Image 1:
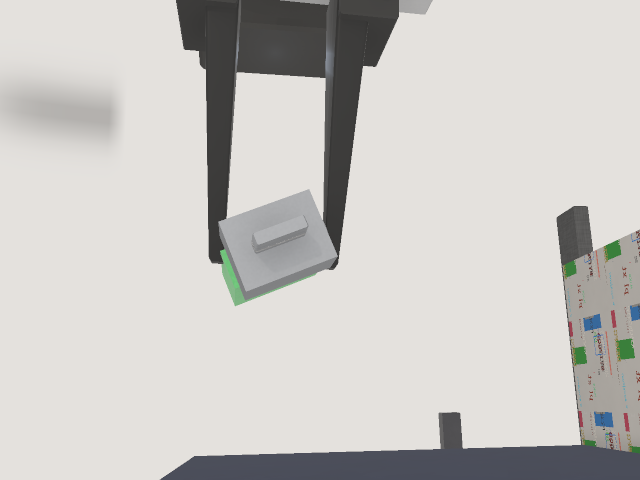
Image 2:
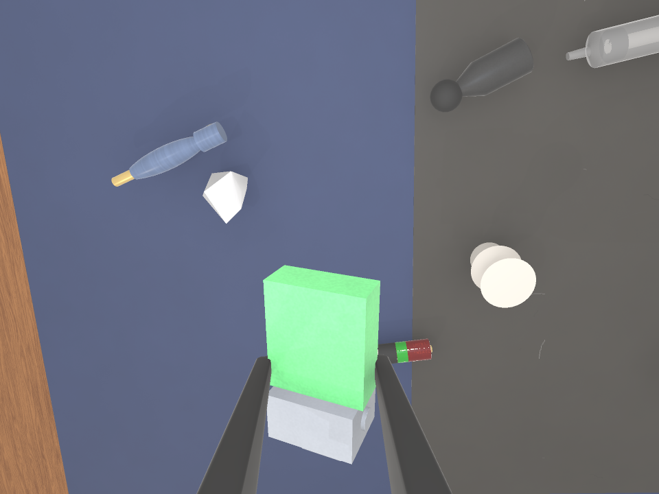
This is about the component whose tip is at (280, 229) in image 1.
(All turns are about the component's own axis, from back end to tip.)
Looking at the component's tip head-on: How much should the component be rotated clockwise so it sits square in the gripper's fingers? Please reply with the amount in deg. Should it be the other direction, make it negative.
+24.4
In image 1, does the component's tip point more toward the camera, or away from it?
Toward
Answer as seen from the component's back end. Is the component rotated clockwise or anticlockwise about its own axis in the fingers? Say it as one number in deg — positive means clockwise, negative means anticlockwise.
+24.4
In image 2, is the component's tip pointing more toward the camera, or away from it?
Away
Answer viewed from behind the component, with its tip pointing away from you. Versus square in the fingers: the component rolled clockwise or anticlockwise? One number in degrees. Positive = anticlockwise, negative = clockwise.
-24.4
